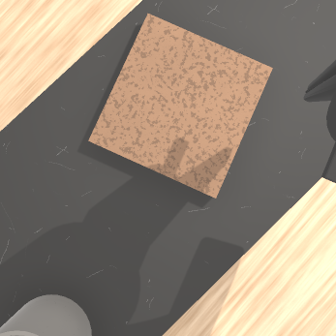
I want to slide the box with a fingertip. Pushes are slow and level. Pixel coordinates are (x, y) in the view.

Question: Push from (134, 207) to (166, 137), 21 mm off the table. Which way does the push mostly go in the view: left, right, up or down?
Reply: up

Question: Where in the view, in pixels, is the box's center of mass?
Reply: (181, 105)

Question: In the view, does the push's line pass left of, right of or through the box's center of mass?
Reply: Through it

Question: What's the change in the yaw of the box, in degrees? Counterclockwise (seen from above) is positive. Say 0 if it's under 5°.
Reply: 0
